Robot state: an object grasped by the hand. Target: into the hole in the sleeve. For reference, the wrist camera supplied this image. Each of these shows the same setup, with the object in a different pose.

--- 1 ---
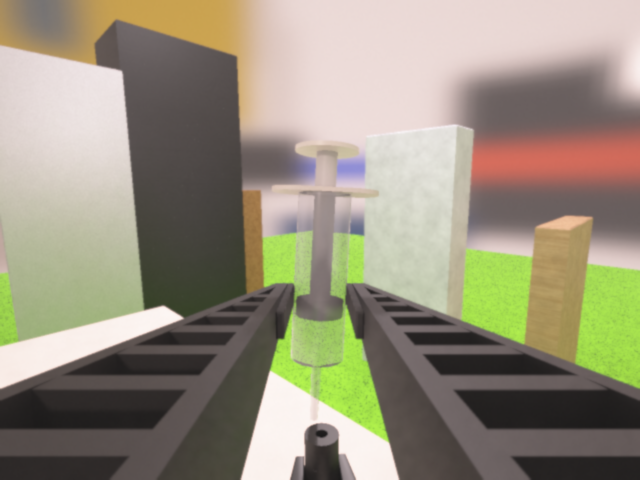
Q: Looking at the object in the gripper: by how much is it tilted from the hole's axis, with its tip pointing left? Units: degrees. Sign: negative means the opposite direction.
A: 3
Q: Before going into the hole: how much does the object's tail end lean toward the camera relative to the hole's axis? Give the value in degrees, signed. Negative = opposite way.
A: -3
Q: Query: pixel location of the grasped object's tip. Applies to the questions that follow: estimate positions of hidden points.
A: [313, 418]
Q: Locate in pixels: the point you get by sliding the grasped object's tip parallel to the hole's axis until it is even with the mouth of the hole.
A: [313, 419]
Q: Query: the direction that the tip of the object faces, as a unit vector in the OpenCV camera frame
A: [-0.05, 1.00, 0.04]

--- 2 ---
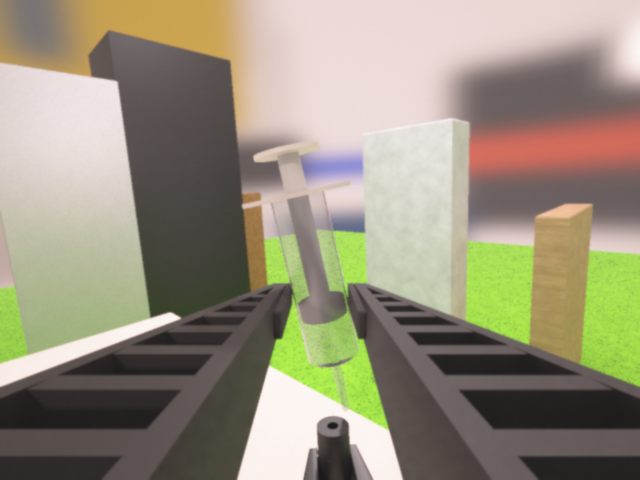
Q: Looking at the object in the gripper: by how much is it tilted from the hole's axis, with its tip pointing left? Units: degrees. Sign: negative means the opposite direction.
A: -10
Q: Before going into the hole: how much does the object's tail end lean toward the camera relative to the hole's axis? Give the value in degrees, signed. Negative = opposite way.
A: 4
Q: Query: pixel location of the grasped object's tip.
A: [346, 408]
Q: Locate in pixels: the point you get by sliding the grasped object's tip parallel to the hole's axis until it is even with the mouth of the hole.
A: [346, 415]
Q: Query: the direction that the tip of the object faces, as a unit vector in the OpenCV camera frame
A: [0.22, 0.97, 0.15]

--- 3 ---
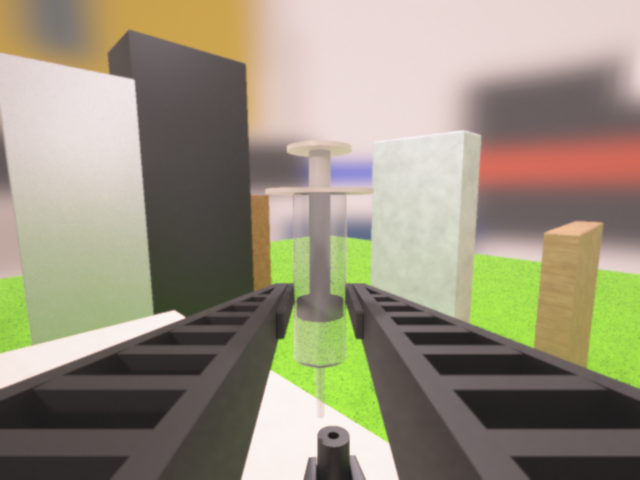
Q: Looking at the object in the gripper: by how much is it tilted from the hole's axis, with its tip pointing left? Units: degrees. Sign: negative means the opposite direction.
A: 0
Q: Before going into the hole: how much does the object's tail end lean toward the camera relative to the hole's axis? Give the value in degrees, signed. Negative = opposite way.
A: 0
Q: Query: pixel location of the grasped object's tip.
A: [320, 416]
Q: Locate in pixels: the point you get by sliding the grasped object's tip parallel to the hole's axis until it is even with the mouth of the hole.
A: [320, 430]
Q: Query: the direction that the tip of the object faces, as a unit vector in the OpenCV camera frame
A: [0.00, 1.00, 0.08]

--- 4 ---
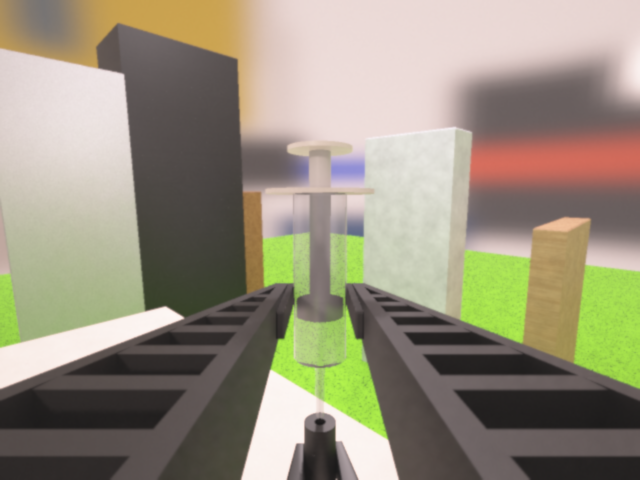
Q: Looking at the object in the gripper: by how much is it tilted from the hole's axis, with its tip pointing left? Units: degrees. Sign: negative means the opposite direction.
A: 0
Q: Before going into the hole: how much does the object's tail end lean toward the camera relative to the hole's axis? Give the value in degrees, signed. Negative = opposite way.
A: 0
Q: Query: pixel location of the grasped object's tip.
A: [320, 415]
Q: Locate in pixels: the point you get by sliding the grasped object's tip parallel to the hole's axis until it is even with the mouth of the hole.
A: [320, 421]
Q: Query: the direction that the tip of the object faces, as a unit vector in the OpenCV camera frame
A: [0.00, 1.00, 0.09]

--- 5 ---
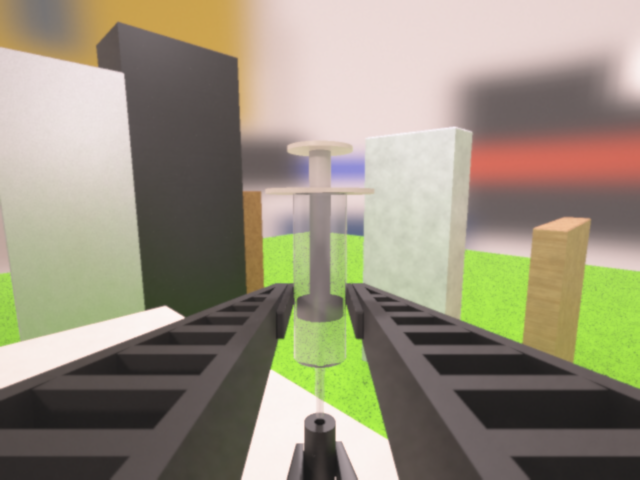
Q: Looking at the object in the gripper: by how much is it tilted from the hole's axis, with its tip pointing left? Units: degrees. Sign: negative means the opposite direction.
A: 0
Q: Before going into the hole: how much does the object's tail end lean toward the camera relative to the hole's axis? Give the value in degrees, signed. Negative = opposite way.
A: 0
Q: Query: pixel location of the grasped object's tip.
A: [320, 415]
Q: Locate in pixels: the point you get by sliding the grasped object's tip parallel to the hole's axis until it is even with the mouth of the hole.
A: [320, 421]
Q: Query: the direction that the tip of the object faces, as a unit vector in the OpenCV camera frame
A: [0.00, 1.00, 0.09]

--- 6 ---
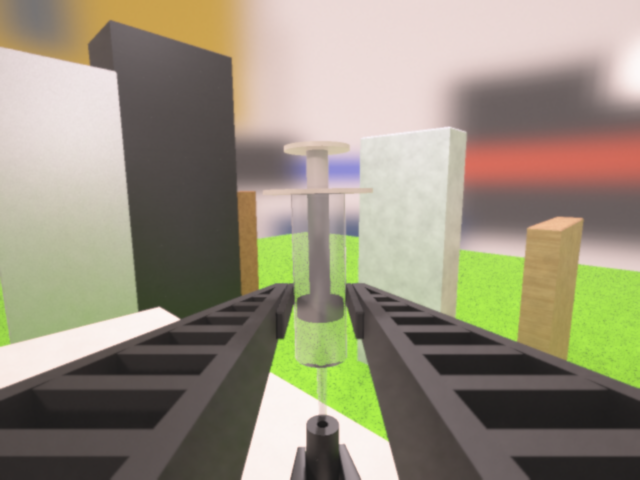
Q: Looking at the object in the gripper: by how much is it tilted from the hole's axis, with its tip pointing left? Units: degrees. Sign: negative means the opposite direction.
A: -1
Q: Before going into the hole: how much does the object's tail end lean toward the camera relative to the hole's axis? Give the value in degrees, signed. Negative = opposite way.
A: 1
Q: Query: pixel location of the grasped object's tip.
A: [322, 414]
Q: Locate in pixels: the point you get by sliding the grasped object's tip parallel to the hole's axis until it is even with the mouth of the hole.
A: [322, 414]
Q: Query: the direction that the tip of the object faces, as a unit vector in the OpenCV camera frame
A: [0.02, 0.99, 0.11]

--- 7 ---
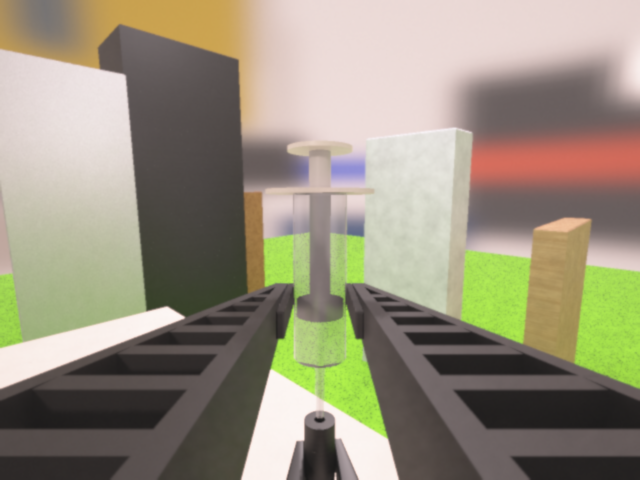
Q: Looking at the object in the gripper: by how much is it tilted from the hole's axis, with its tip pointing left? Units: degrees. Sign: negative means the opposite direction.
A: 0
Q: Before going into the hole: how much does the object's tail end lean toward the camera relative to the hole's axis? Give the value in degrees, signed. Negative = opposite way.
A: 0
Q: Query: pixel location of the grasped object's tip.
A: [320, 415]
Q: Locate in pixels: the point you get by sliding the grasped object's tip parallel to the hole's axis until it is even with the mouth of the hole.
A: [320, 424]
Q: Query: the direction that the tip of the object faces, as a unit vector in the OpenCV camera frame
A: [0.00, 1.00, 0.09]

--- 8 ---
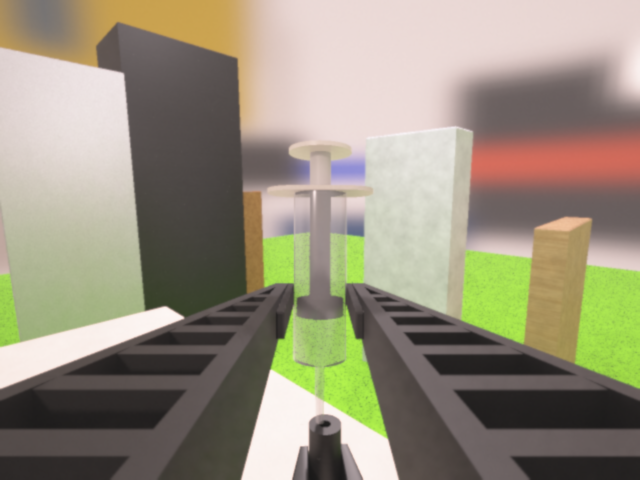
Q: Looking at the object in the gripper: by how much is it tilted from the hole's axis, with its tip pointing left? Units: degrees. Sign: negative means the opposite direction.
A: 0
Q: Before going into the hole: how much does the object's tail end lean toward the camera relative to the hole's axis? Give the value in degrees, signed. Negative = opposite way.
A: -5
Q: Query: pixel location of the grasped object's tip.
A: [319, 421]
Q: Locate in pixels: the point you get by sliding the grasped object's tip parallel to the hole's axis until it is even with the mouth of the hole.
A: [319, 424]
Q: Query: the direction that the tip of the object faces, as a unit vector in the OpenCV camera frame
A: [0.00, 1.00, -0.01]
